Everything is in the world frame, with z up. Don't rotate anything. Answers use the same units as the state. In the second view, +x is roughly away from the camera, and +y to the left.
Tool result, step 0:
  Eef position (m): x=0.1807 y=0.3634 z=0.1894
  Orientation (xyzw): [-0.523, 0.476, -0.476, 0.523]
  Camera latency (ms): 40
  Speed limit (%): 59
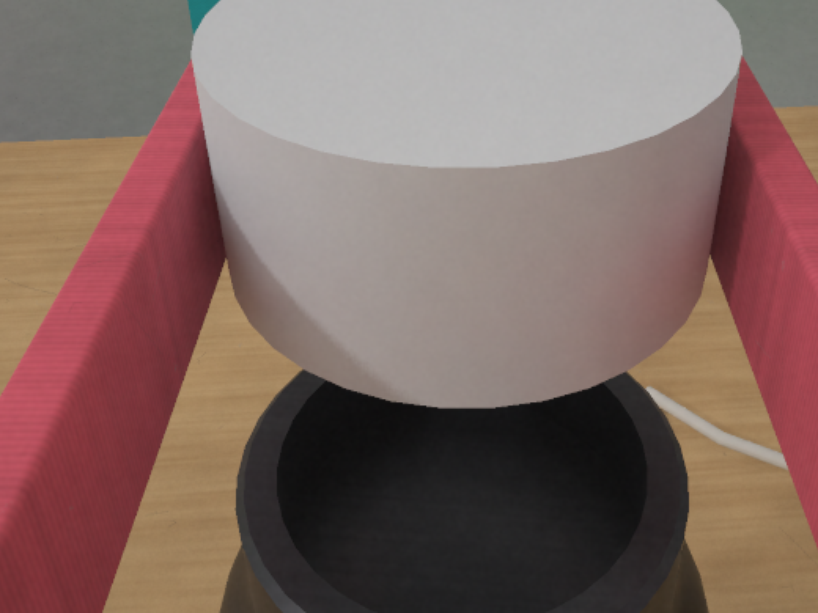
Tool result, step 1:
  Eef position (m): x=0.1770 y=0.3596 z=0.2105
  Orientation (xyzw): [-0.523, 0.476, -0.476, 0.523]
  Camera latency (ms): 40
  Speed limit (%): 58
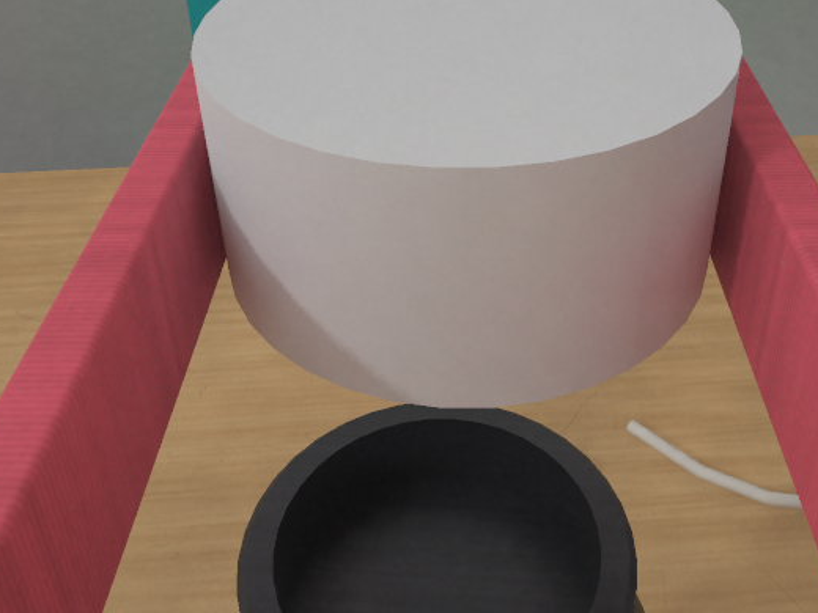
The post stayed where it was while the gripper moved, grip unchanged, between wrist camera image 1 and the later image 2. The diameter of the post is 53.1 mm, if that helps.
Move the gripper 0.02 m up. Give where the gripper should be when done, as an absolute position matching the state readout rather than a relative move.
x=0.1770 y=0.3596 z=0.2305
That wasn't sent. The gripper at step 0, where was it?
x=0.1807 y=0.3634 z=0.1894
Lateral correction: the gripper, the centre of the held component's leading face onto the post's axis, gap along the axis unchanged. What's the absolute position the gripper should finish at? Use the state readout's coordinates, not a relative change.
x=0.1647 y=0.3628 z=0.2105
